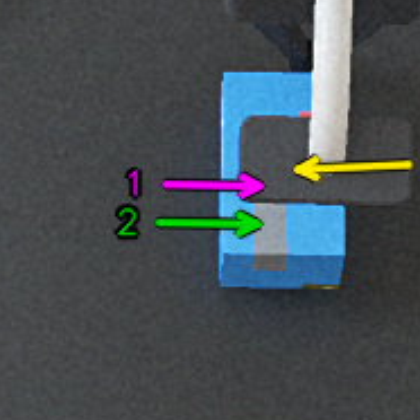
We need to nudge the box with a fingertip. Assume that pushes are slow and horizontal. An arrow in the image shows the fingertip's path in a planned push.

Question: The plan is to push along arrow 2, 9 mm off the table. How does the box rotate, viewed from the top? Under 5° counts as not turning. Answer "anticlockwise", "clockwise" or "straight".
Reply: anticlockwise
